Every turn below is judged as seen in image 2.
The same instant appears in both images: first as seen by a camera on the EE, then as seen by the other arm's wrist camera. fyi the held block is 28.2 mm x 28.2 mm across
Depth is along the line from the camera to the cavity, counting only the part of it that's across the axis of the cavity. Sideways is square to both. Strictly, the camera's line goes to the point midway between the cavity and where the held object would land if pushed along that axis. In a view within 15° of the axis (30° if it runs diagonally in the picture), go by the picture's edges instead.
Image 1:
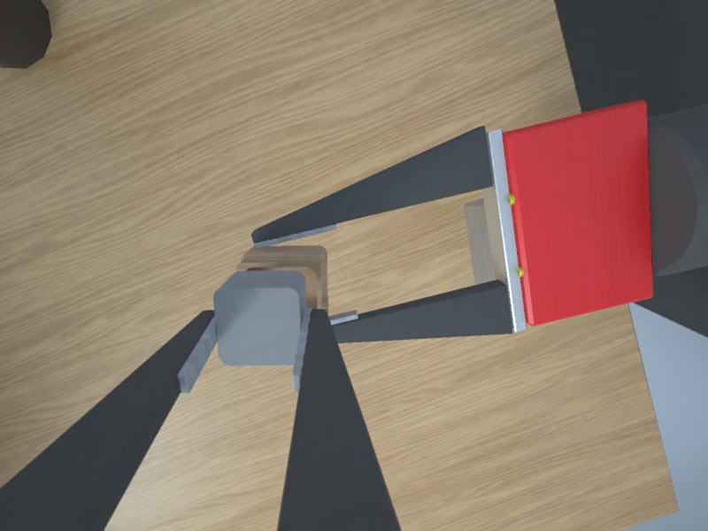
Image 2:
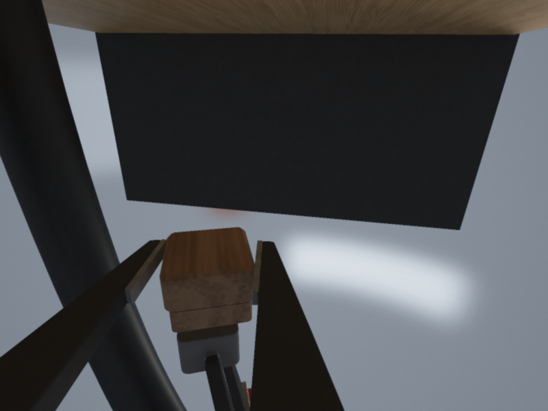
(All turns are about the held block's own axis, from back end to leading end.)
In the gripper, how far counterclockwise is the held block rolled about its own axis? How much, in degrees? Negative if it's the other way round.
0.0
